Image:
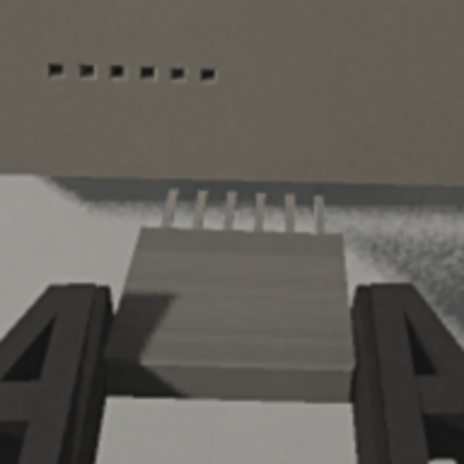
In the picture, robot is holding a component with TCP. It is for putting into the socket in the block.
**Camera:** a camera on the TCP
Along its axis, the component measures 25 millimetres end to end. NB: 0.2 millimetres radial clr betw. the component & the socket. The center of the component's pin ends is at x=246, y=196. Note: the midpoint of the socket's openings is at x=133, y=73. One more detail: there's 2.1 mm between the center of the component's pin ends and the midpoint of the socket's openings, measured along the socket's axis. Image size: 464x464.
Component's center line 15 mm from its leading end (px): x=237, y=295
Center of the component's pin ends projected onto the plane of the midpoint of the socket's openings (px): x=247, y=185
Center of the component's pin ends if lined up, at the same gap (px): x=129, y=82
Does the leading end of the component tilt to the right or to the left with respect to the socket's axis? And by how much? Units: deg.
Right, 1.5 degrees
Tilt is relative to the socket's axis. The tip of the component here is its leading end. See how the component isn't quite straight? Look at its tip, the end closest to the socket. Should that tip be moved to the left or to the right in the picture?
Left
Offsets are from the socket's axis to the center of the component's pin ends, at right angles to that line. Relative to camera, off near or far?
Far
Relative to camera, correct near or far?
Near
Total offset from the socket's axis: 20.4 mm
